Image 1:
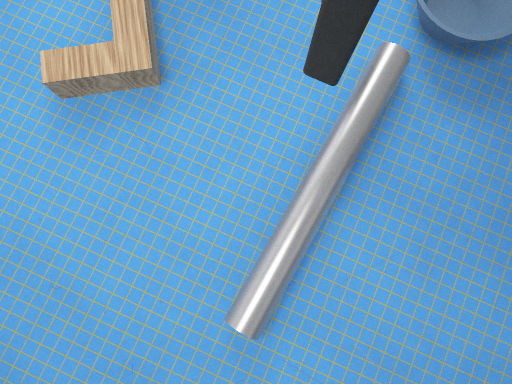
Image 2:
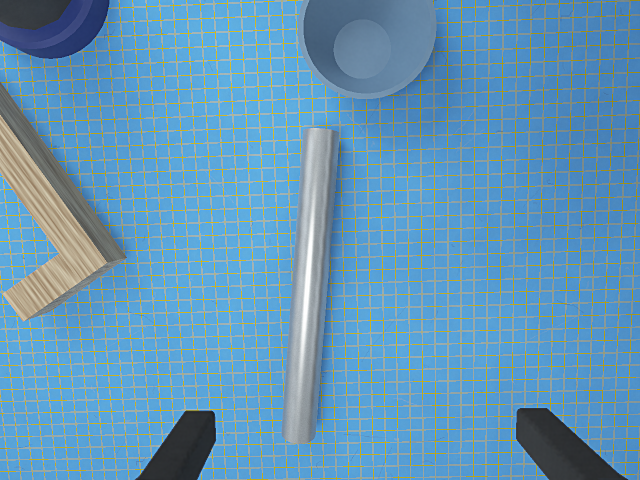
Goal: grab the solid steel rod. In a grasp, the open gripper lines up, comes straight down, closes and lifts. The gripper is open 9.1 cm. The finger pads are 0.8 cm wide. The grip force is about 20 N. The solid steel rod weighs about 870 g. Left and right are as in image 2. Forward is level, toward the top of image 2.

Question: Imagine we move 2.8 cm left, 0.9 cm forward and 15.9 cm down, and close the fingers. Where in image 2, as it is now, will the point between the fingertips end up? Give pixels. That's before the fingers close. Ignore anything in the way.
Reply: (303, 287)

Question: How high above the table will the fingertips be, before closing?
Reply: 1.1 cm

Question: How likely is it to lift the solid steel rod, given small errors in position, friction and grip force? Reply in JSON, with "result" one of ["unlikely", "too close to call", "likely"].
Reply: {"result": "likely"}

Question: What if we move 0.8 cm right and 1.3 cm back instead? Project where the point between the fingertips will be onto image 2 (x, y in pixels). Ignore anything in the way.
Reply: (391, 467)

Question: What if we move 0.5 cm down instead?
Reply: (363, 416)

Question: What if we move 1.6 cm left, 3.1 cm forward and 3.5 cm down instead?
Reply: (315, 297)
